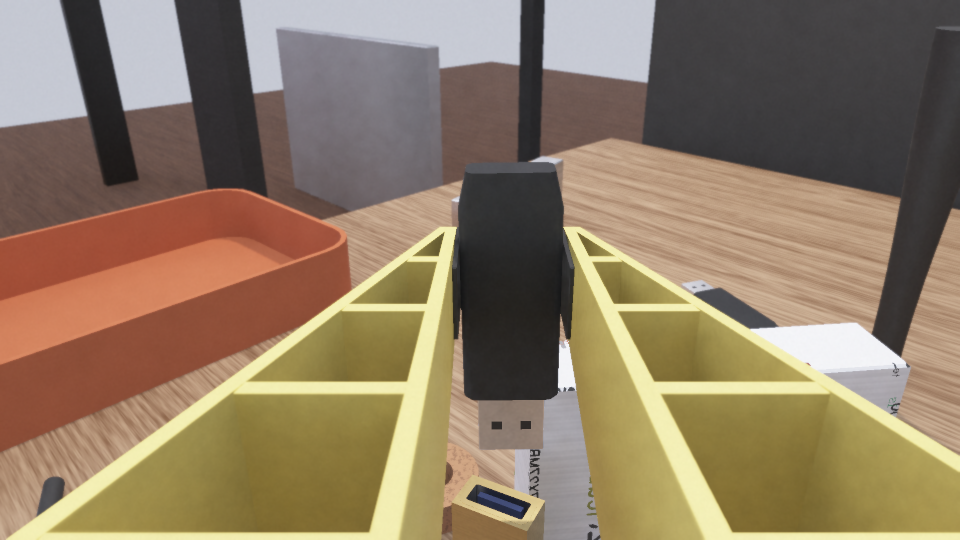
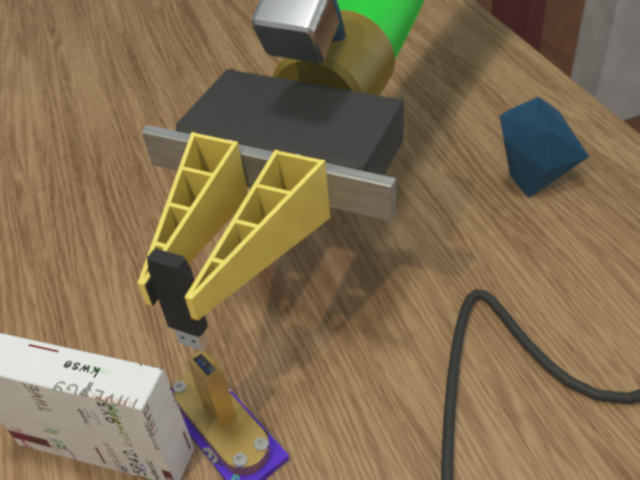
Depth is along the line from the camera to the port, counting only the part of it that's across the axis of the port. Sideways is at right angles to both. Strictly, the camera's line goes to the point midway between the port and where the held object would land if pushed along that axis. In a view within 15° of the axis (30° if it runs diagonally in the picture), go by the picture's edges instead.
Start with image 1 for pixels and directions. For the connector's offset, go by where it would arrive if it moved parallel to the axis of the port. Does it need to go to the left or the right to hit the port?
left
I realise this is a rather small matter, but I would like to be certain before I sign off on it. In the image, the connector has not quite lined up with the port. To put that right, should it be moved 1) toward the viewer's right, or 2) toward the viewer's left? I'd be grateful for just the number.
2
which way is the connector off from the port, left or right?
right
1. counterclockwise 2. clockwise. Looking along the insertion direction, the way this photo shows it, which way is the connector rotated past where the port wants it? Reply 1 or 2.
1
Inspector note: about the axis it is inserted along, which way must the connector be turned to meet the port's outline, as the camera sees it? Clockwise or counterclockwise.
clockwise
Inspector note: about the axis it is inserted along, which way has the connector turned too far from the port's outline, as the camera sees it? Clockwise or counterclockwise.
counterclockwise
